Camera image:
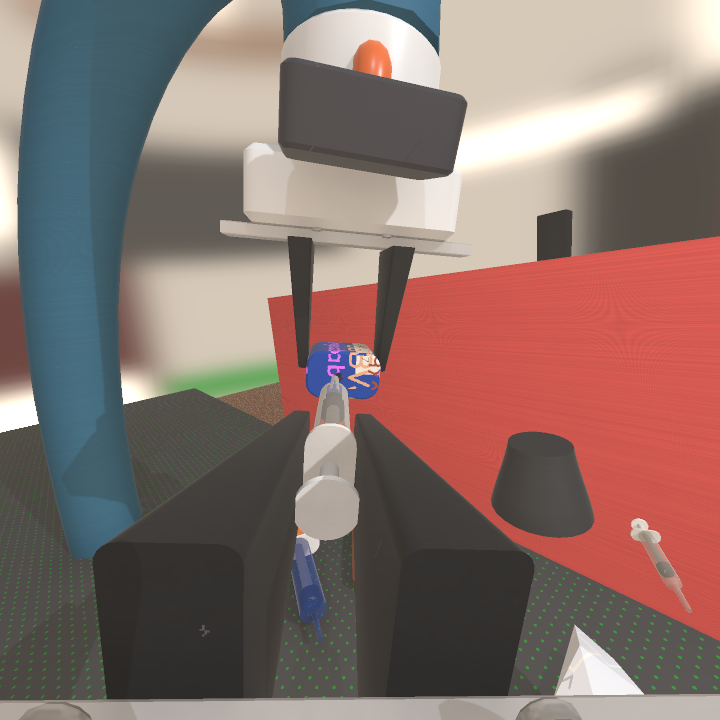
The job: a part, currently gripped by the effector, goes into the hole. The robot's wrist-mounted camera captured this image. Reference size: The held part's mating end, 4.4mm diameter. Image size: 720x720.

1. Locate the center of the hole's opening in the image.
[338, 377]
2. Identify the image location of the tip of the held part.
[335, 379]
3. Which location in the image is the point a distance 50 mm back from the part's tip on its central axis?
[332, 419]
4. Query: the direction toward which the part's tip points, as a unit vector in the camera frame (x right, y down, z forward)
[-0.06, -0.21, 0.98]
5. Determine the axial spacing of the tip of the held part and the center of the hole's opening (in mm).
11.2 mm
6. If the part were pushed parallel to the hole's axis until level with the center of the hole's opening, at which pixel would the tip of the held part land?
[334, 373]
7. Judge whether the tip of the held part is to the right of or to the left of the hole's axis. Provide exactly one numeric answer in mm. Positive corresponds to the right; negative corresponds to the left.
-1.9
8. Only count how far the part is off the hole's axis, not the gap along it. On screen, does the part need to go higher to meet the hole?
No
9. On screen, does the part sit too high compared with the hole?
Yes
